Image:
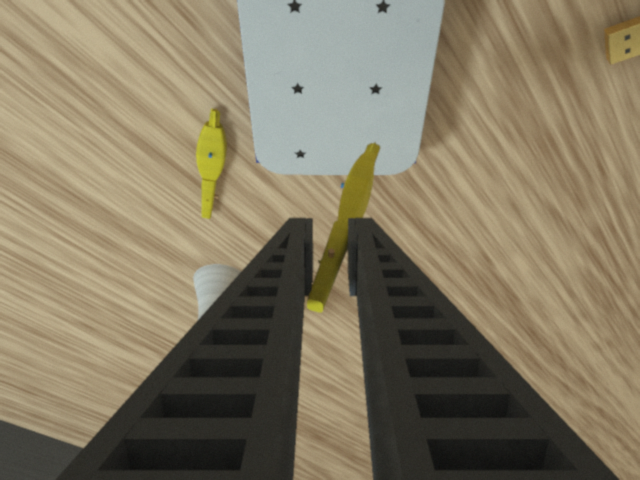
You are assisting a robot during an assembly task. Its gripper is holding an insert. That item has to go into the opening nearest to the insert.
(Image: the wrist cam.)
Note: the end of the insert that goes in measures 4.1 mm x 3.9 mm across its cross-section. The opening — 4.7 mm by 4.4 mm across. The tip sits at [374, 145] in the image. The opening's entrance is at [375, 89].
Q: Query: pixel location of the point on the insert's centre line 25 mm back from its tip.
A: [353, 203]
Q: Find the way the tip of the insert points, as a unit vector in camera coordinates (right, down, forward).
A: [0.29, -0.73, 0.62]
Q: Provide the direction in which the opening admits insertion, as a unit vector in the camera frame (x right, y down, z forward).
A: [0.00, -0.76, 0.65]
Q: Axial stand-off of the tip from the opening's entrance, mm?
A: 30 mm
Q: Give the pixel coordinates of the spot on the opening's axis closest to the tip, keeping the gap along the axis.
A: [381, 147]
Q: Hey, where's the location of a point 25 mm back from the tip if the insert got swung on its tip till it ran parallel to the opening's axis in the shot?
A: [380, 205]
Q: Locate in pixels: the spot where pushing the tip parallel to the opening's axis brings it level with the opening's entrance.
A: [369, 87]
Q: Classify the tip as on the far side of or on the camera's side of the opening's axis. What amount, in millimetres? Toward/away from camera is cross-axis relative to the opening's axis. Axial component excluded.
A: 1 mm to the camera's side
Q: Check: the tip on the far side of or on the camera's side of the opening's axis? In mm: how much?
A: 1 mm to the camera's side
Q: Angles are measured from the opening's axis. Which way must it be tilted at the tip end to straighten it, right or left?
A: left
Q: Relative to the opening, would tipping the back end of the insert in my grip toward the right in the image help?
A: Yes
